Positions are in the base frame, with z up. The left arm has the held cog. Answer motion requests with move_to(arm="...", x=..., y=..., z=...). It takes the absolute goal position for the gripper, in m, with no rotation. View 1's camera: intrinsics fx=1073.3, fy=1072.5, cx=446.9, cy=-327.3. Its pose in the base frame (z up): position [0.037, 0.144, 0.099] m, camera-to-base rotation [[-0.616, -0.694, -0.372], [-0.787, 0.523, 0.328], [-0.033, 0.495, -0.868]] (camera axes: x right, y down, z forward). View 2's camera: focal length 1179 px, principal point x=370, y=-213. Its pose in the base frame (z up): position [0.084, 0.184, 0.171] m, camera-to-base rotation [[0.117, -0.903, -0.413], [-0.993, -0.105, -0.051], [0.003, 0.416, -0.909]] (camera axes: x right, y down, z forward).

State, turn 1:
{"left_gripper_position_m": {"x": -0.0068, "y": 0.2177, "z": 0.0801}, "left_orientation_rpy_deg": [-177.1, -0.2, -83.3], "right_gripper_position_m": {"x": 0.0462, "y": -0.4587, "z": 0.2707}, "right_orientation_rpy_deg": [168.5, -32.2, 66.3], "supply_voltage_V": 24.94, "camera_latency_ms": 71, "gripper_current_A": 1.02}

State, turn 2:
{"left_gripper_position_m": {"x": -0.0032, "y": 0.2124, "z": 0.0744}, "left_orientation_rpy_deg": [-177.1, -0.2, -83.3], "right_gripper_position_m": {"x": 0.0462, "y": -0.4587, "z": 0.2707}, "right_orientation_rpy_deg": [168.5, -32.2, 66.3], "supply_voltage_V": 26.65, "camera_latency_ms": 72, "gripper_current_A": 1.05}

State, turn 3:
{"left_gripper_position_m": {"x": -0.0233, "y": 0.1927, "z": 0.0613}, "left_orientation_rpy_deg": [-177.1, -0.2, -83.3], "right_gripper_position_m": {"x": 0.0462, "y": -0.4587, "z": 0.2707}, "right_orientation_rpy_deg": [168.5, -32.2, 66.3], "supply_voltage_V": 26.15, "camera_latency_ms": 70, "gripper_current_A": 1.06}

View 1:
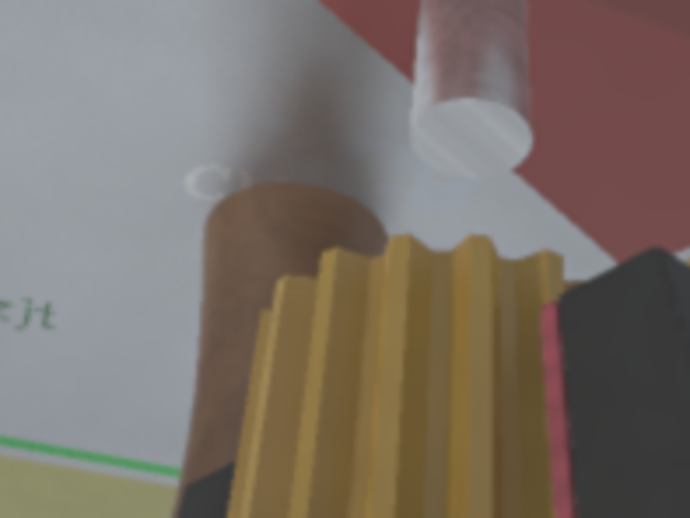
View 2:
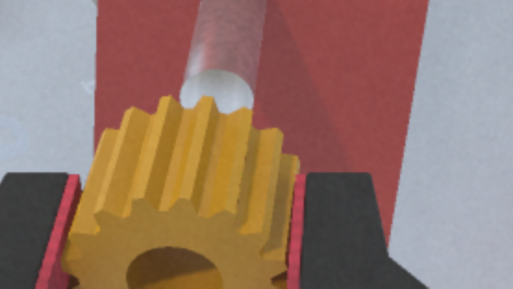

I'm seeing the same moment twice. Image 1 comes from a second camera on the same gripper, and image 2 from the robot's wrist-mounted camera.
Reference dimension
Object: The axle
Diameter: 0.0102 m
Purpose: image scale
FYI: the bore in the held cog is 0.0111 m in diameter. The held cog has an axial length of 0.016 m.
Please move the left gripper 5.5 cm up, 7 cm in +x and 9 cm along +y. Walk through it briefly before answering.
Now at {"x": -0.0233, "y": 0.1927, "z": 0.0613}
Move by {"x": 0.0700, "y": 0.0900, "z": 0.0550}
x: -0.0233 + 0.0700 = 0.0467
y: 0.1927 + 0.0900 = 0.2827
z: 0.0613 + 0.0550 = 0.1163
Answer: move_to(arm="left", x=0.0467, y=0.2827, z=0.1163)
